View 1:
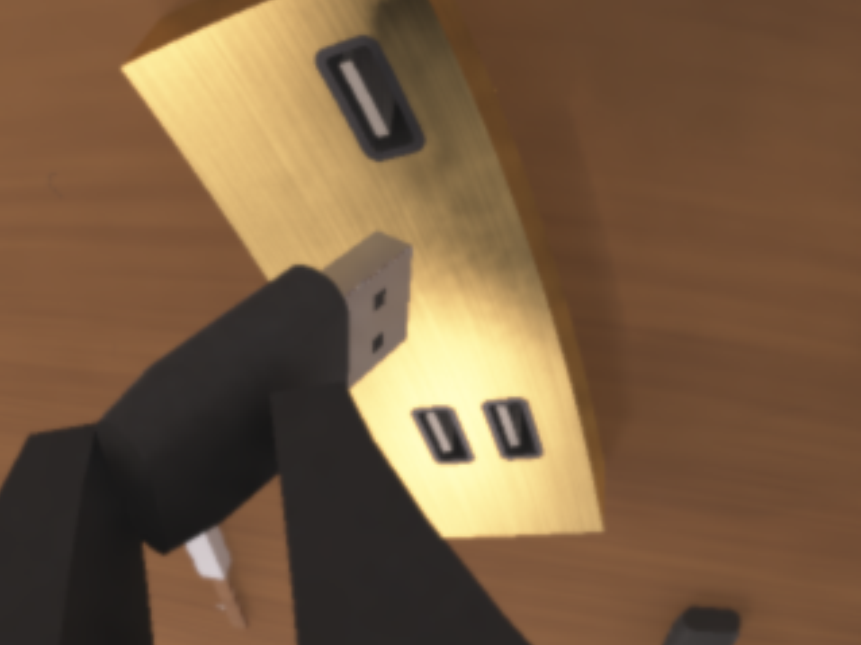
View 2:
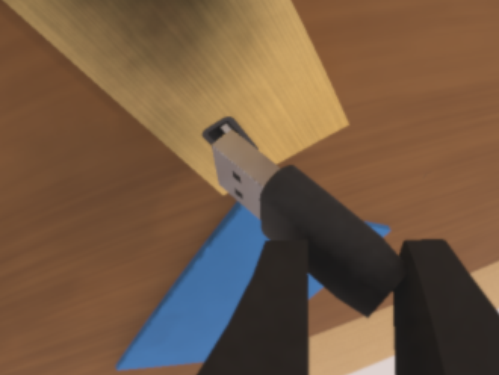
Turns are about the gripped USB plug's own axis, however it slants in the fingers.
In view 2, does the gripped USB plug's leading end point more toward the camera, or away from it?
Away
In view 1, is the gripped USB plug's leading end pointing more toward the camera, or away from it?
Away
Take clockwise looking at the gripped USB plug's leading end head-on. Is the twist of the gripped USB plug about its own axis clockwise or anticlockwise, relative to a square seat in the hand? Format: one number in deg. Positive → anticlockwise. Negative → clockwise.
7
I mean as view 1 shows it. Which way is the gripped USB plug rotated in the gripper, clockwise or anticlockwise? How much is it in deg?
7° clockwise
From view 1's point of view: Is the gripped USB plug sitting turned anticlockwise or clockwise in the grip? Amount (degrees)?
7° clockwise
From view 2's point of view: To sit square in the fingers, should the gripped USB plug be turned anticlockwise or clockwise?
Anticlockwise
